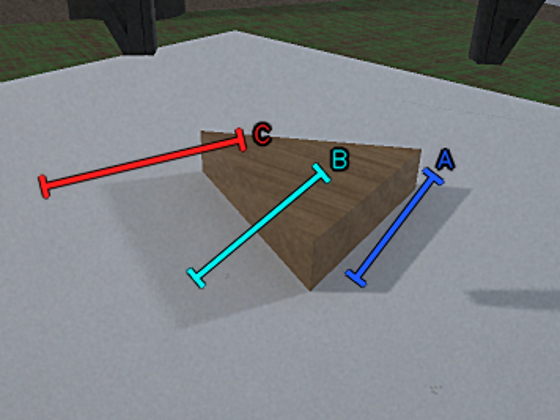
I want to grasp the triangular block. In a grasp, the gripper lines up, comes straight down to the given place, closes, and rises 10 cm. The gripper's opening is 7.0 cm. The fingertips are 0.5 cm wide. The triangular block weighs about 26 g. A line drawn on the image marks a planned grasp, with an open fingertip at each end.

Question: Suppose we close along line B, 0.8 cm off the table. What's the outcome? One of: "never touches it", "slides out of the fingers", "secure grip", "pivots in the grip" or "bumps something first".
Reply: bumps something first
